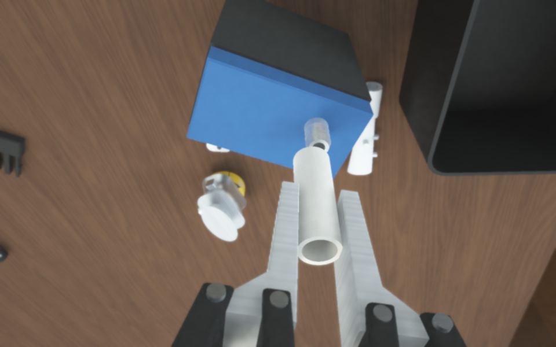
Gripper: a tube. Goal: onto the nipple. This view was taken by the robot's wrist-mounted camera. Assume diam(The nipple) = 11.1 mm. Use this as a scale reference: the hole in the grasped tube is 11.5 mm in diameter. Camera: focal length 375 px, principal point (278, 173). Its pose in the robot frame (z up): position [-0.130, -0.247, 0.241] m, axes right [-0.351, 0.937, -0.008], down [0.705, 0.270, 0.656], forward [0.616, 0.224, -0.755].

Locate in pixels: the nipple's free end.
(318, 147)
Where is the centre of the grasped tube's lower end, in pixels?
(311, 160)
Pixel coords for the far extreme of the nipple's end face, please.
(319, 155)
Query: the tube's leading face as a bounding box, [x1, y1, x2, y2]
[293, 146, 329, 173]
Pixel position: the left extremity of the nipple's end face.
(308, 149)
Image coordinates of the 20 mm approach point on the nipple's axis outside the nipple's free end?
(322, 178)
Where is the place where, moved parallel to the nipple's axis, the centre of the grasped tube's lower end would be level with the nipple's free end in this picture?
(310, 148)
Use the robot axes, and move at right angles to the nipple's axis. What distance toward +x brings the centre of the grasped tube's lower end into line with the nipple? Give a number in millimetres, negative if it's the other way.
-1.7
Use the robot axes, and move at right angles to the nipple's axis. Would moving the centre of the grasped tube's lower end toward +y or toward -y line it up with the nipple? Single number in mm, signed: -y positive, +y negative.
-3.3
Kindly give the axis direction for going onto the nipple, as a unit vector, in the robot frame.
[0.00, 0.00, -1.00]
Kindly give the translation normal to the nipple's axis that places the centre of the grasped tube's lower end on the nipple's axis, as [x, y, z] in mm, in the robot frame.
[-1.7, 3.3, 0.0]
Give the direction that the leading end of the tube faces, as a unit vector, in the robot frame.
[0.00, 0.00, -1.00]
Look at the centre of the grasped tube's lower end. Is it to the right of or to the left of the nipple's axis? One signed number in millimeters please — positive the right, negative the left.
-3.7
